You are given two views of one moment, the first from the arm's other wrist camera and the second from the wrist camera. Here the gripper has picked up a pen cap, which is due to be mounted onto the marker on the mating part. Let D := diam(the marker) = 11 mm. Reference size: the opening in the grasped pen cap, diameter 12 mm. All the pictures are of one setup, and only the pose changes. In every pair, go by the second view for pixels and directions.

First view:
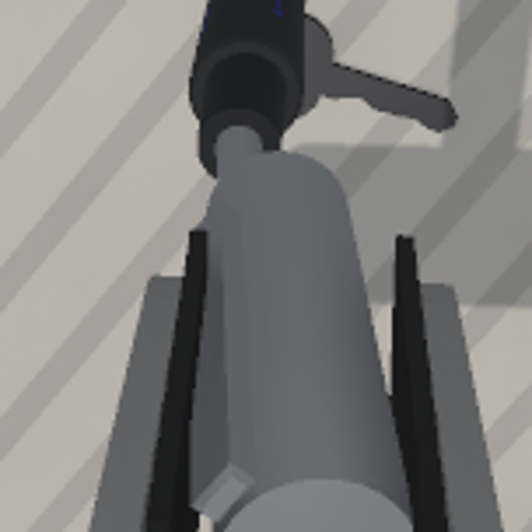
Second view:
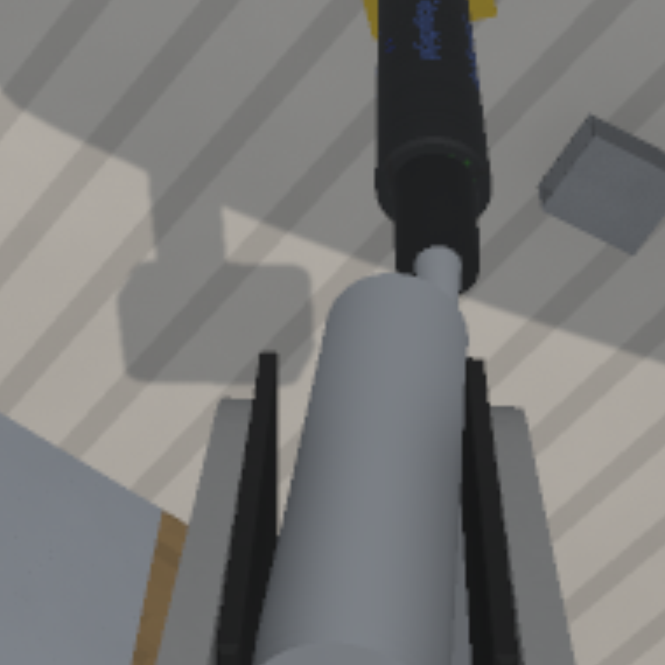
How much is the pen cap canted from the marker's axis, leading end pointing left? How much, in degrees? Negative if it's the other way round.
-5
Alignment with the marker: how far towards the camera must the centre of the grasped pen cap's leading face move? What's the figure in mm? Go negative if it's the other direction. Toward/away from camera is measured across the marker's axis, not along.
-1.4
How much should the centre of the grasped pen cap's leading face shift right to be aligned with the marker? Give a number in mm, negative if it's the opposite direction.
+4.9
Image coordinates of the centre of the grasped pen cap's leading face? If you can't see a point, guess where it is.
(396, 333)
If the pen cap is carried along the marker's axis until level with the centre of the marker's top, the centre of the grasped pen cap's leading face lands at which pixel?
(396, 315)

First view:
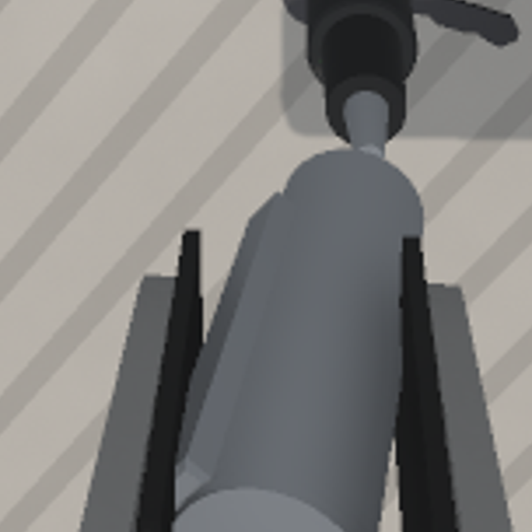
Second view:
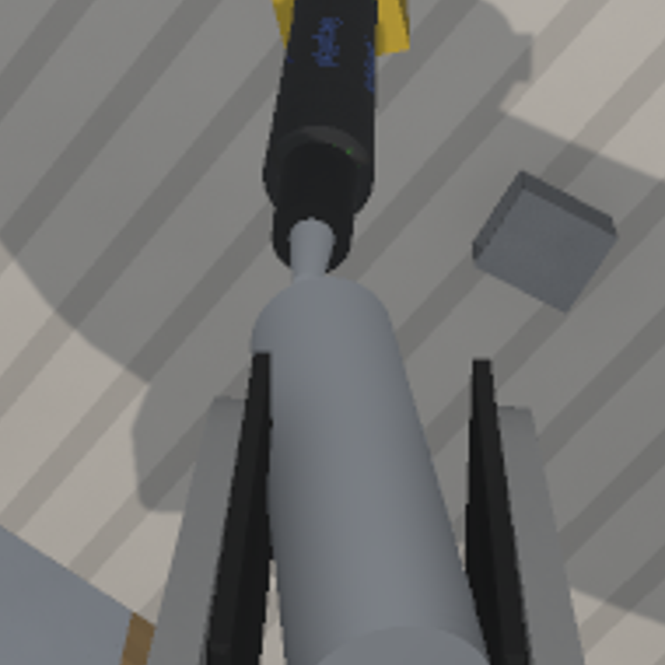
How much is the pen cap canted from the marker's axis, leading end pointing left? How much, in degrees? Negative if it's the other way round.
+10
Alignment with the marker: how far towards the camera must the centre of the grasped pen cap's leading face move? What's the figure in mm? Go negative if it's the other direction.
-0.3
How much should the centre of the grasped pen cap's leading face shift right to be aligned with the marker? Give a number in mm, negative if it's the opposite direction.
-2.2
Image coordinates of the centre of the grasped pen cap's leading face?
(321, 338)
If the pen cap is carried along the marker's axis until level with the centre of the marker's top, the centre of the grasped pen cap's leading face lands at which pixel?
(325, 285)

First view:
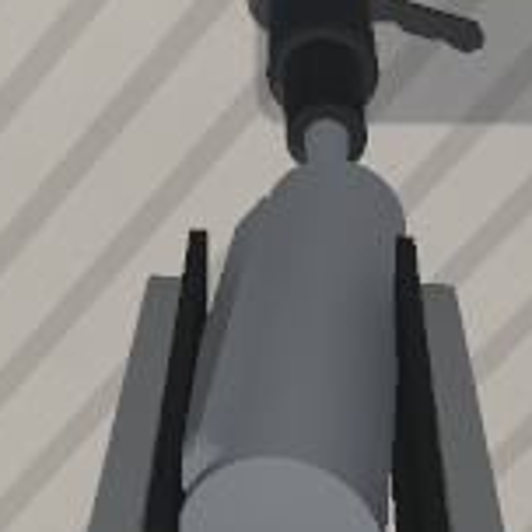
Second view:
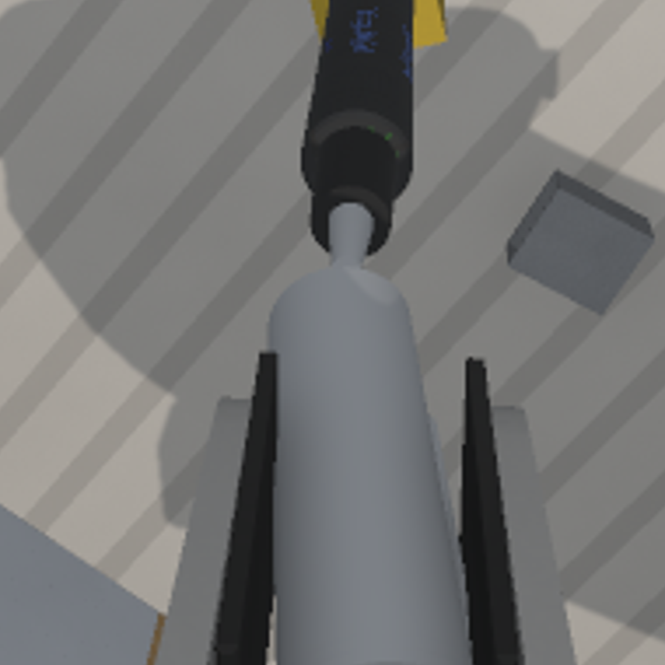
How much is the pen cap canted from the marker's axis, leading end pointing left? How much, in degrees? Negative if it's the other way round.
+8
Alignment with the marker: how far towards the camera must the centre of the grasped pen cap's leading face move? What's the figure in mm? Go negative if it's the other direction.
+1.5
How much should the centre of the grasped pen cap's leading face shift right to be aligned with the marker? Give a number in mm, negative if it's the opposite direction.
+0.2
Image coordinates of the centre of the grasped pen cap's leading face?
(339, 324)
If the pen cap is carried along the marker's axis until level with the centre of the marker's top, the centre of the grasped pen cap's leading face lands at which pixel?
(343, 280)

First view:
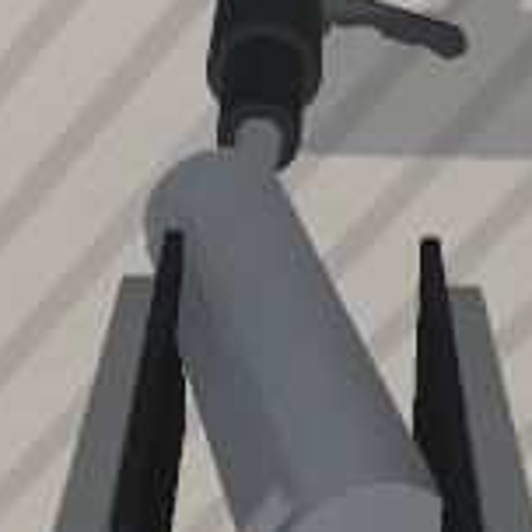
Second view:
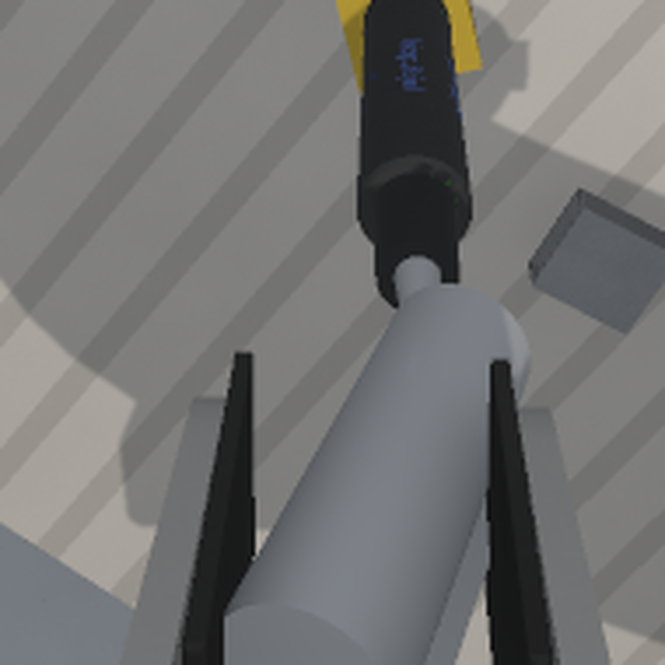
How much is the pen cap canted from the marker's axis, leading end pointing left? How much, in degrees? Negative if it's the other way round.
-18
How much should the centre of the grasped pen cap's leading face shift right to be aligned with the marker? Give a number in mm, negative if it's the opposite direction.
-4.2
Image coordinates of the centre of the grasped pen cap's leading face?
(460, 347)
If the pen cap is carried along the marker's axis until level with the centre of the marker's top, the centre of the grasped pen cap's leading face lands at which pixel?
(458, 328)

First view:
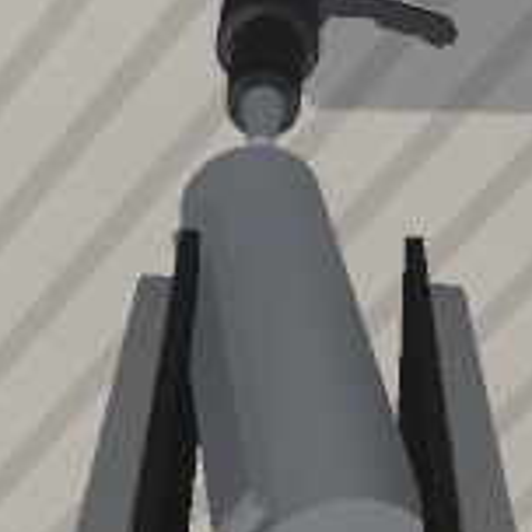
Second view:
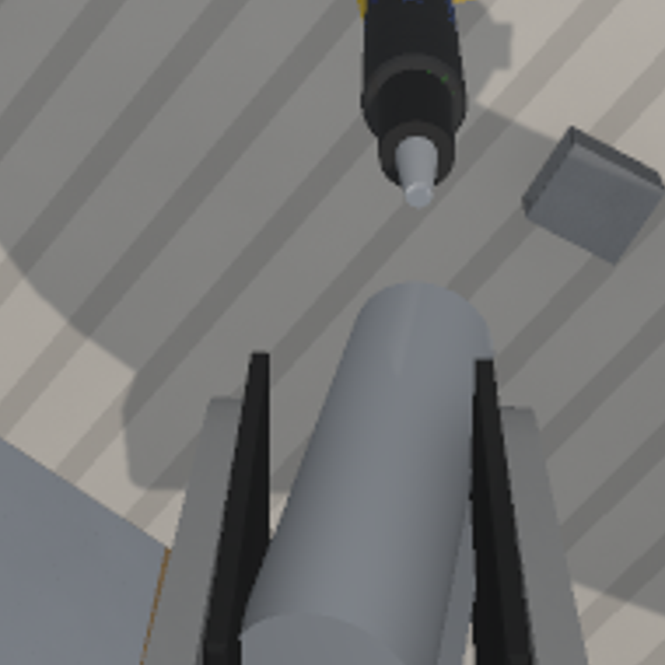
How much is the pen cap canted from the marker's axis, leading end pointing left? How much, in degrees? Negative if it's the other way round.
-11
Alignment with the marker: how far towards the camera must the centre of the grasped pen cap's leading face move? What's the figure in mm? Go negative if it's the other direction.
+6.1
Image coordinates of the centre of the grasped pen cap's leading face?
(423, 344)
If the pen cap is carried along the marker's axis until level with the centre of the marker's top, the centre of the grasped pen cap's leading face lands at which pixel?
(418, 239)

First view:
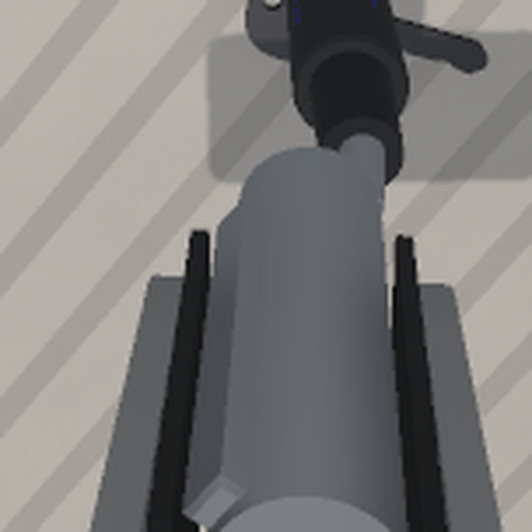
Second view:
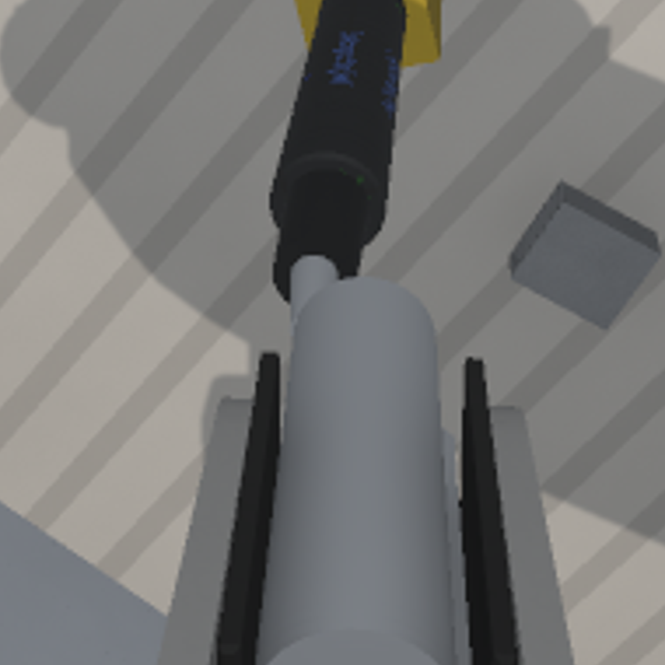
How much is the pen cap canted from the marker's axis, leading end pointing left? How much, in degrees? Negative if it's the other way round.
+3
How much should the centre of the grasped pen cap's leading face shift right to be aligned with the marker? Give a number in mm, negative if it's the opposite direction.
-6.6
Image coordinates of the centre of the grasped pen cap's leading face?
(364, 338)
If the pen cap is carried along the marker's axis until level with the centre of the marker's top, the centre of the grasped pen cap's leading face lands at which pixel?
(365, 335)
